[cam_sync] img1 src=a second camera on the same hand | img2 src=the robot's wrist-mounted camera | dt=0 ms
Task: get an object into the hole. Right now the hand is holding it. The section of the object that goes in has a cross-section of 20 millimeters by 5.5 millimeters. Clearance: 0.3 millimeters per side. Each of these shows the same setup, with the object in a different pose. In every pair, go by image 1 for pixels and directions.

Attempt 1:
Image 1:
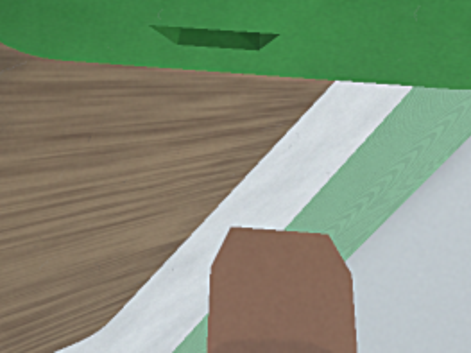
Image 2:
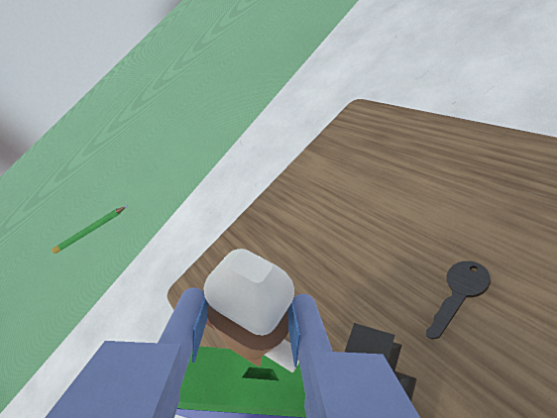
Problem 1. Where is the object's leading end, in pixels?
[274, 232]
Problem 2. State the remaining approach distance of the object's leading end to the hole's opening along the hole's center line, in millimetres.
27.3 mm

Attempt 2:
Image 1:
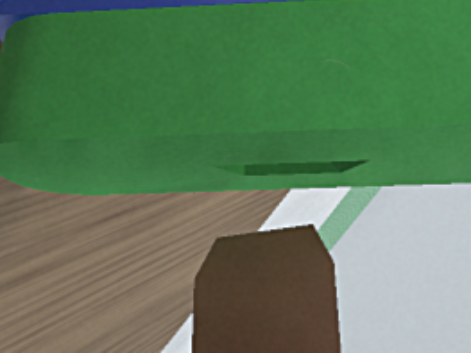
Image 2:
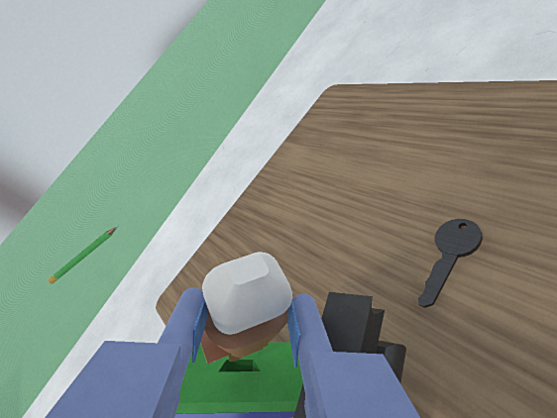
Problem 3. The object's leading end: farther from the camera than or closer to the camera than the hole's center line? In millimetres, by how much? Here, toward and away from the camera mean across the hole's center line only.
4.3 mm farther
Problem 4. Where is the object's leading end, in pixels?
[270, 233]
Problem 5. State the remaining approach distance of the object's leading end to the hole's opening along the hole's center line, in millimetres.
7.2 mm

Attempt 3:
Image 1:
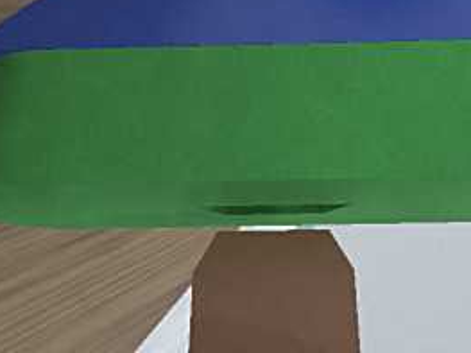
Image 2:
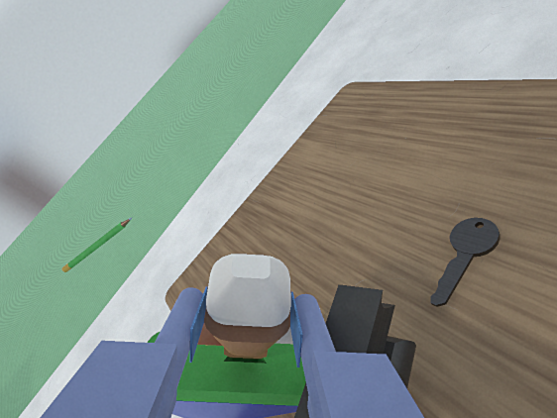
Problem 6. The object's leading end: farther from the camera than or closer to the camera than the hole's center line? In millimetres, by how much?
0.0 mm
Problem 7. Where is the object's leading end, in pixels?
[273, 232]
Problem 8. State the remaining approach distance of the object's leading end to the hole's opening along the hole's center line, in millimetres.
2.8 mm

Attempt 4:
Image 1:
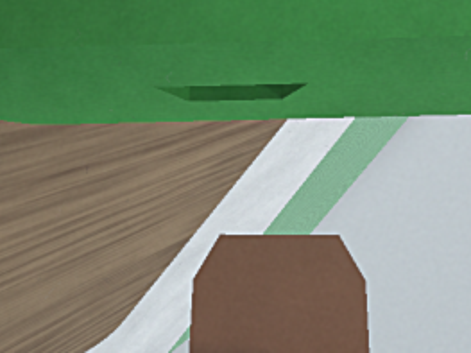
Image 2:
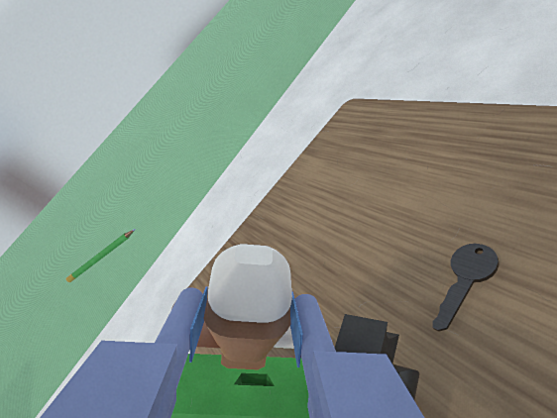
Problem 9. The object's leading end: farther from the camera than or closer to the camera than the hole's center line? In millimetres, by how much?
0.2 mm closer
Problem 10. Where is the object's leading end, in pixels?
[279, 234]
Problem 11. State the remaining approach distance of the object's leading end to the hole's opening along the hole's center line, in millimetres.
17.9 mm
